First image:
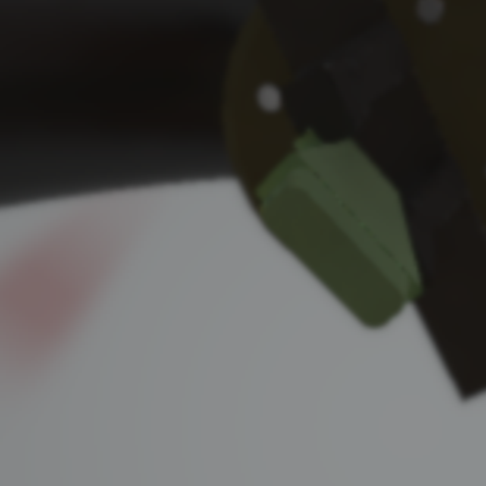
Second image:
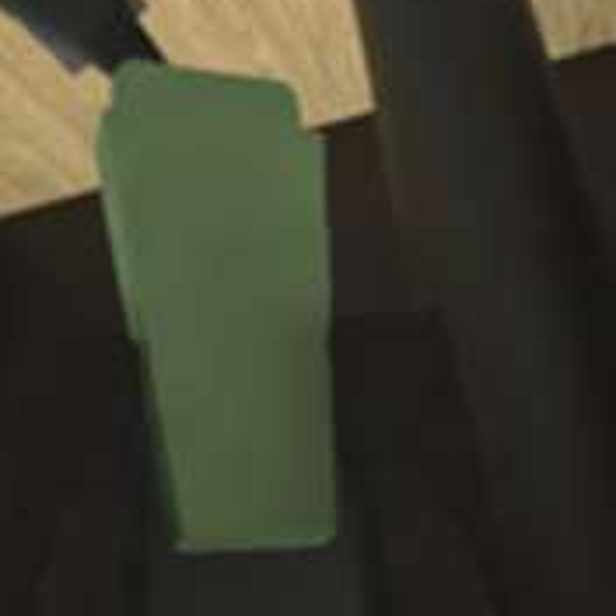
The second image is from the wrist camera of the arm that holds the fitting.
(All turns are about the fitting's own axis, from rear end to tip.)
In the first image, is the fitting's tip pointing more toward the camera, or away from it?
toward
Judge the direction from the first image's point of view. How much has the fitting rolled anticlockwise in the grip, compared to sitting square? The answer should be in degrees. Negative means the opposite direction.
16
